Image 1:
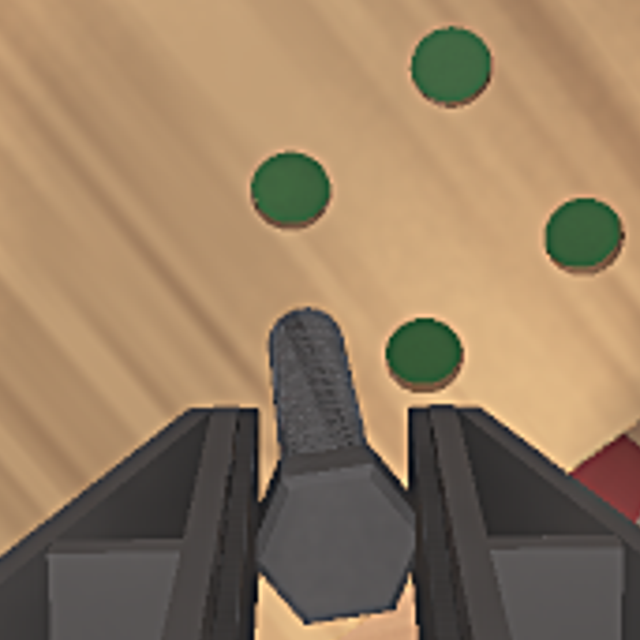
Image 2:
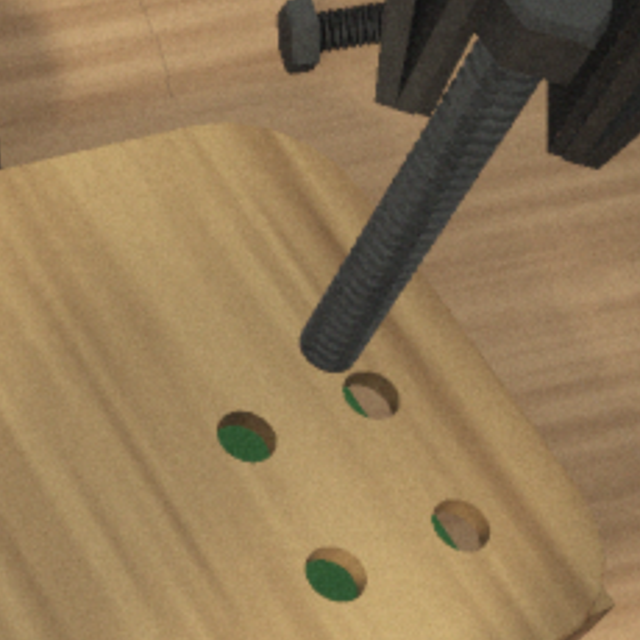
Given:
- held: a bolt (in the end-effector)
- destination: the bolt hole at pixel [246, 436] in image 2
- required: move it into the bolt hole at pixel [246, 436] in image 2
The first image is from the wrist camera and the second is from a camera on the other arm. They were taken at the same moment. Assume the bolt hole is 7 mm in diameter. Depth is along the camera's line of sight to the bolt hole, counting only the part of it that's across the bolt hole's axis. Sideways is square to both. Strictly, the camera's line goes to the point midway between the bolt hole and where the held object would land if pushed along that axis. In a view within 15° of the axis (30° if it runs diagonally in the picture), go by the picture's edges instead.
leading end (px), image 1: (305, 343)
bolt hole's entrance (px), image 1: (290, 191)
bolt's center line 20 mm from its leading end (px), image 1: (320, 430)
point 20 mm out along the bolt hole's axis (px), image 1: (286, 249)
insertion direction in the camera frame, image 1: [0.00, -0.24, 0.97]
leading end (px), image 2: (326, 350)
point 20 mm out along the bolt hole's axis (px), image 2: (307, 314)
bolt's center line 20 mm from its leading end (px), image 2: (422, 197)
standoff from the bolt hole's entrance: 22.9 mm
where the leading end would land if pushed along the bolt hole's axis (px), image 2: (253, 487)
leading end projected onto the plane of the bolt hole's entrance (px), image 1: (308, 265)

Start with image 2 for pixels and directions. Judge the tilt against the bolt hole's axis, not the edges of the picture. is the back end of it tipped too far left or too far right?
right

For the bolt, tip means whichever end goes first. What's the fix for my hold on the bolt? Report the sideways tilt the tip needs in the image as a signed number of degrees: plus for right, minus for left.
3°

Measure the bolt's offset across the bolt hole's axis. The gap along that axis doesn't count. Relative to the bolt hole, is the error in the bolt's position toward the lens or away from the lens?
Toward the lens
